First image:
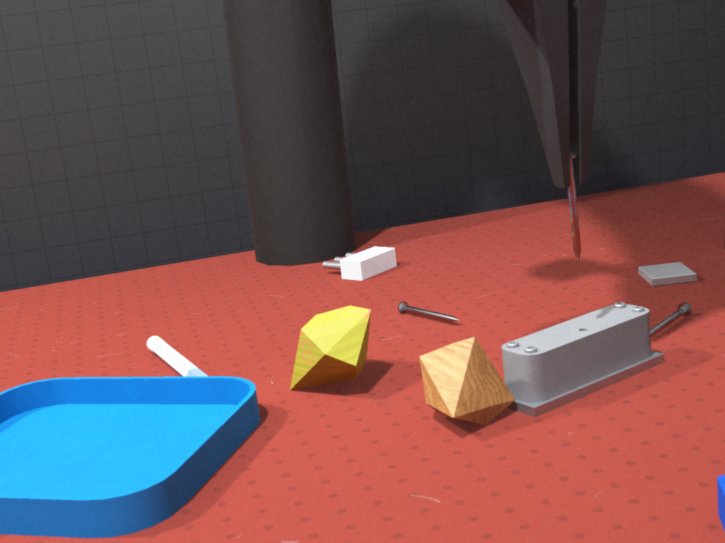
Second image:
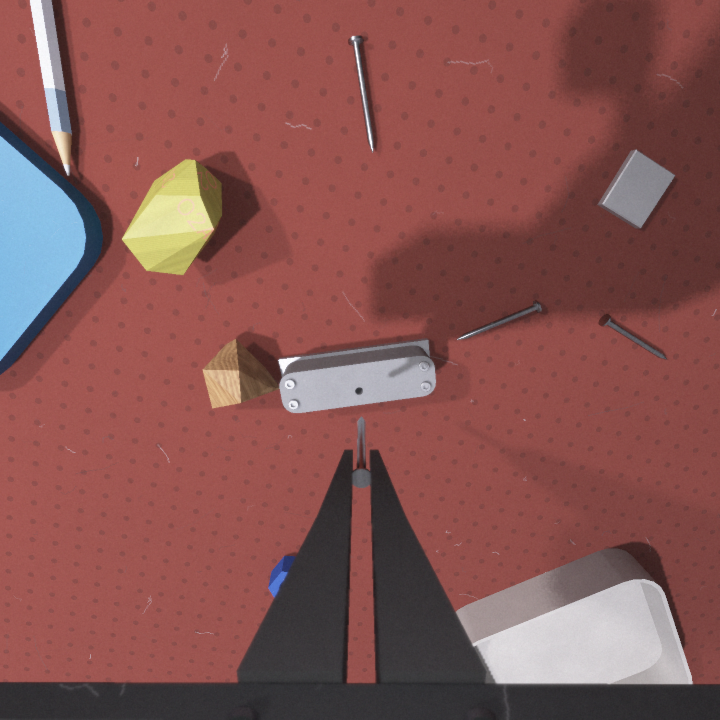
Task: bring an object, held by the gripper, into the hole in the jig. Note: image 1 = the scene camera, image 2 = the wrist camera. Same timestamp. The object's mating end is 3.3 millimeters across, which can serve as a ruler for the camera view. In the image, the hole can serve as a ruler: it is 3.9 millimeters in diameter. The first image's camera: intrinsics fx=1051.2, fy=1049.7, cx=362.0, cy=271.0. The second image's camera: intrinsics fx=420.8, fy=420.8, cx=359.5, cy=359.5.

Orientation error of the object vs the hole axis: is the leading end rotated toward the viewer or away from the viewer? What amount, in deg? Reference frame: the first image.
3 degrees away
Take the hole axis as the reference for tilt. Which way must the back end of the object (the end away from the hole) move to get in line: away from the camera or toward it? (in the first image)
Away from the camera
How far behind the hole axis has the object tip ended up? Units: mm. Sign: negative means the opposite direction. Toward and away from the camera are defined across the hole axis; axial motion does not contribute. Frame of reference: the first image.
-1
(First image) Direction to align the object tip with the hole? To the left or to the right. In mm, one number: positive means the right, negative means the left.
0
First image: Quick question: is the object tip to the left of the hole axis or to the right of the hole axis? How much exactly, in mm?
0 mm
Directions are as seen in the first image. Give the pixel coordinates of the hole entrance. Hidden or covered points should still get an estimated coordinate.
[583, 329]
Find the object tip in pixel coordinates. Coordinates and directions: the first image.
[578, 261]
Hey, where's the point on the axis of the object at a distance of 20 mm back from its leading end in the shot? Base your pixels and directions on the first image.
[574, 216]
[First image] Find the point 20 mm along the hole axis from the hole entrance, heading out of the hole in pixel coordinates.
[580, 285]
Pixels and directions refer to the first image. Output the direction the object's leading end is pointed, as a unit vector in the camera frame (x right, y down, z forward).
[0.15, 0.95, 0.29]
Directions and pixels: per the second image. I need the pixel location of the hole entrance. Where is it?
[359, 391]
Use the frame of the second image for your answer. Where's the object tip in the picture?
[361, 416]
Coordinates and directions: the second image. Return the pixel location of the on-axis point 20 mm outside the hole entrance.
[361, 406]
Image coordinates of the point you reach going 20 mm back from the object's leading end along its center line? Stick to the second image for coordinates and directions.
[361, 439]
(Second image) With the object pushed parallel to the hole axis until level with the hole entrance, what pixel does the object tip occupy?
[358, 391]
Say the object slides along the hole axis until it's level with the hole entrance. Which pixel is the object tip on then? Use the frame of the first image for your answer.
[582, 329]
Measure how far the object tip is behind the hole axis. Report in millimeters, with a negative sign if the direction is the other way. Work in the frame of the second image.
0
